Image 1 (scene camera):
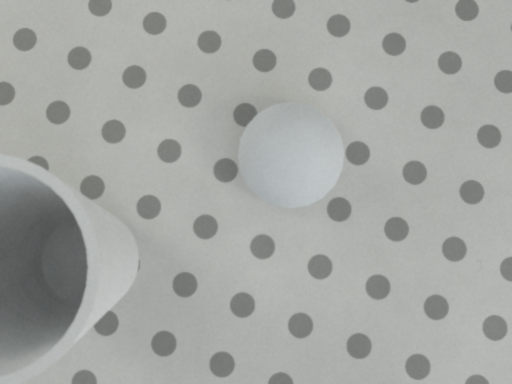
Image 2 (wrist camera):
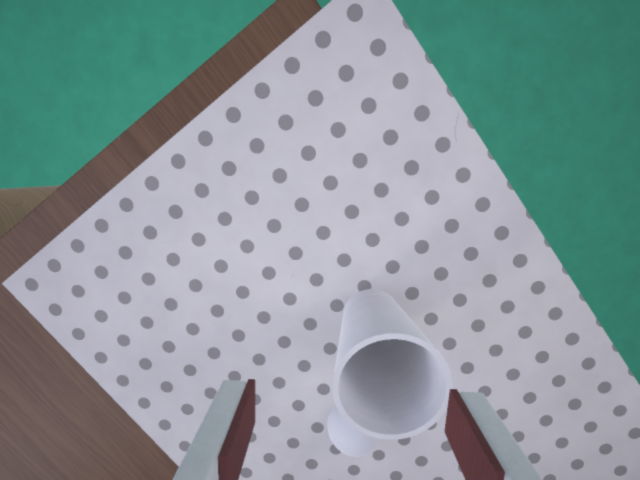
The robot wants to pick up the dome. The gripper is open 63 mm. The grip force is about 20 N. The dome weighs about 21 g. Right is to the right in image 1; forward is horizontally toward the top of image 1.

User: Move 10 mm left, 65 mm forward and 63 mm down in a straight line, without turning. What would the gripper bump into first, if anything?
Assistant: Nothing
